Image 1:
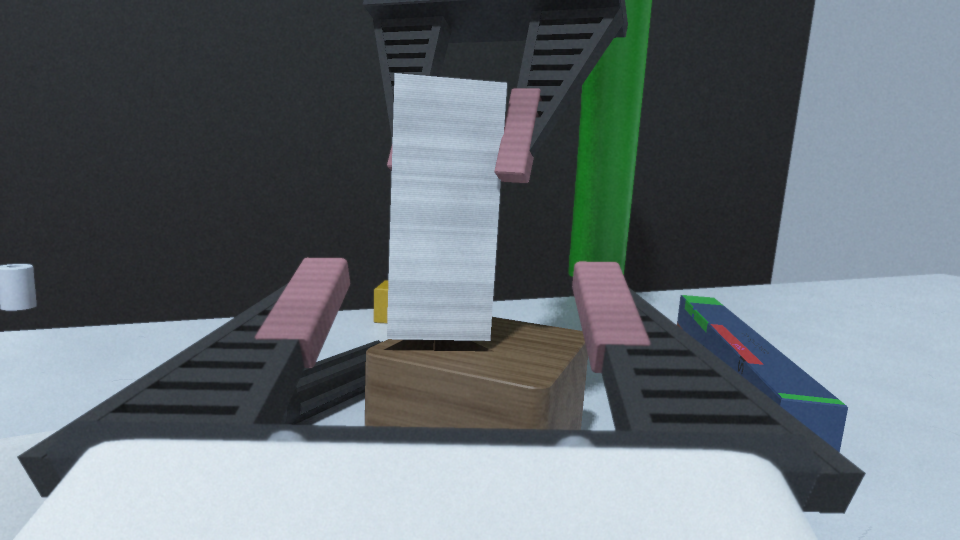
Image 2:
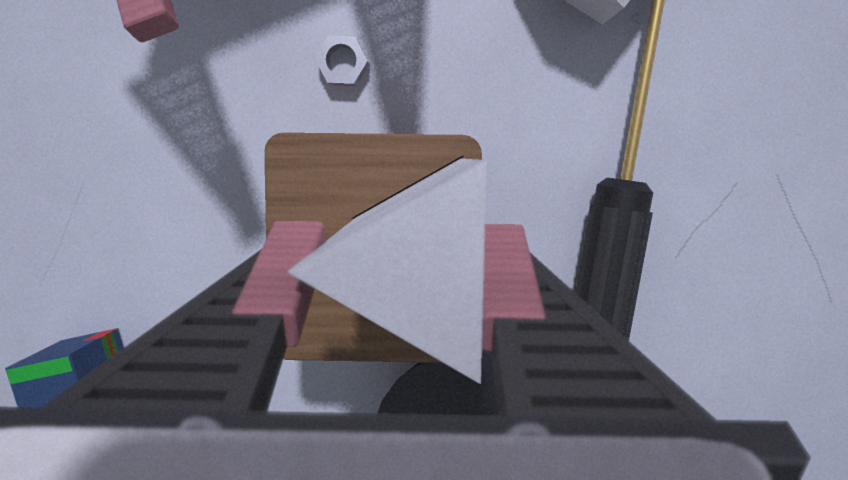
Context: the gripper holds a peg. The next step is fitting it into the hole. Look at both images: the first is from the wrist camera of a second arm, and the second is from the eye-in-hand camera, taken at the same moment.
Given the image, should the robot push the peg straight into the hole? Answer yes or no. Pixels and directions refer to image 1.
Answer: Yes. It's lined up and straight, so push it straight in.
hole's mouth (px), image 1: (437, 341)
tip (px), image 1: (437, 331)
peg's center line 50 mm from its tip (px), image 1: (444, 190)
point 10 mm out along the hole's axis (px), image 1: (438, 314)
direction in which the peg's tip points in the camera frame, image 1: [-0.06, 0.98, 0.18]
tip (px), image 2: (425, 219)
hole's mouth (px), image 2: (425, 219)
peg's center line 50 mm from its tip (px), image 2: (421, 242)
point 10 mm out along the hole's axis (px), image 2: (424, 222)
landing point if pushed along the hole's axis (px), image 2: (425, 217)
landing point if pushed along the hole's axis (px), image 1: (437, 341)
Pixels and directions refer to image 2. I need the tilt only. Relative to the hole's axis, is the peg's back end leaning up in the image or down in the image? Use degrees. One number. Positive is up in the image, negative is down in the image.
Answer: 0
